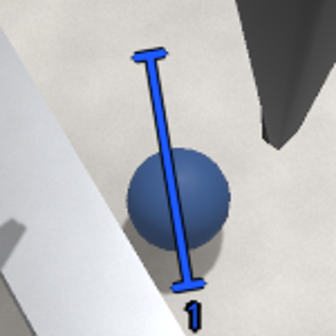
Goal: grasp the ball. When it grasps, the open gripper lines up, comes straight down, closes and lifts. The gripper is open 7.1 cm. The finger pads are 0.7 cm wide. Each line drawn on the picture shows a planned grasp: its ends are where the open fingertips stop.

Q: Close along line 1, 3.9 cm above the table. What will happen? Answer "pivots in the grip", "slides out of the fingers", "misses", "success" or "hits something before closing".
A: misses
